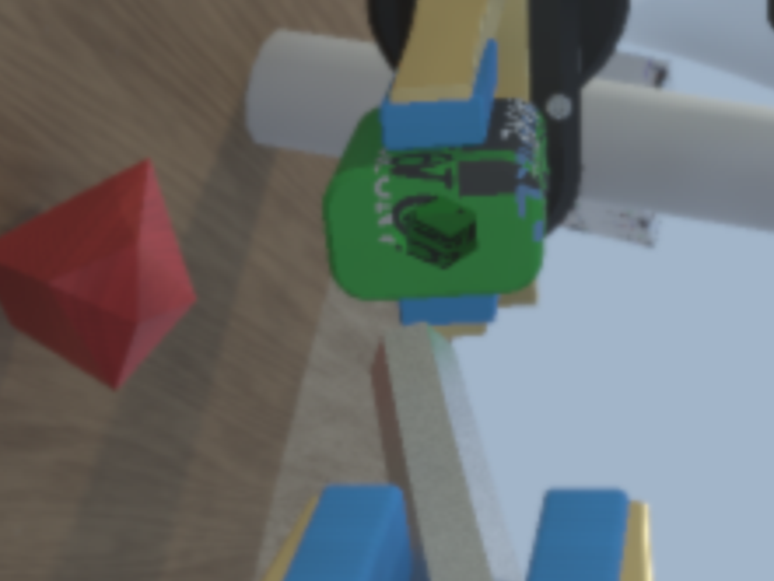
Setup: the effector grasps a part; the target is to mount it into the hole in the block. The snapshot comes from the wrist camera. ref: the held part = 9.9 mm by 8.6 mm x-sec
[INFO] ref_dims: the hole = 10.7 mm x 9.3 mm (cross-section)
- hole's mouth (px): (440, 232)
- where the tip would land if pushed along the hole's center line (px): (432, 264)
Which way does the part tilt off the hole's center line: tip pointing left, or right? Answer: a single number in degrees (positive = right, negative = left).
-11
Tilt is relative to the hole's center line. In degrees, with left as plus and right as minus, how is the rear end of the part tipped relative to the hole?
-11°
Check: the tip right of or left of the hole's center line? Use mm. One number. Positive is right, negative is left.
-0.1
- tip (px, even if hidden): (411, 357)
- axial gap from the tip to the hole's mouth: 26.2 mm
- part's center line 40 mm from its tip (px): (459, 562)
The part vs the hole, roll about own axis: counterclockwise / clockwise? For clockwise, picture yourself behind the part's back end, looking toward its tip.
clockwise
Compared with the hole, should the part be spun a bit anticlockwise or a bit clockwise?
anticlockwise
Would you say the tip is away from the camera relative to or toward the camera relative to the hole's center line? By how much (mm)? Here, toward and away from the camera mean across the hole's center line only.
away, 4.6 mm
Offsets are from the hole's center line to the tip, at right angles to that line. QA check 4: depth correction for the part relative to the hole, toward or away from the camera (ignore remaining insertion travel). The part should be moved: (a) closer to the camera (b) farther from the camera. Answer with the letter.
a
